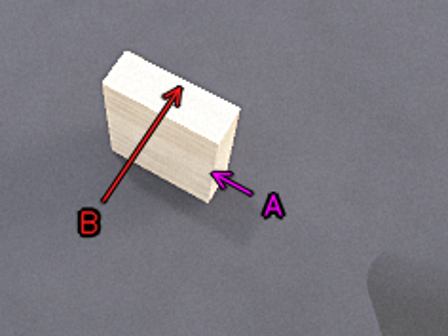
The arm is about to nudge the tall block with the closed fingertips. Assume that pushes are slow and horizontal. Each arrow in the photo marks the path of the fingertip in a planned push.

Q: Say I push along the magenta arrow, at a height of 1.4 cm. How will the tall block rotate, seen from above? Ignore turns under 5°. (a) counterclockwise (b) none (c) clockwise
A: b
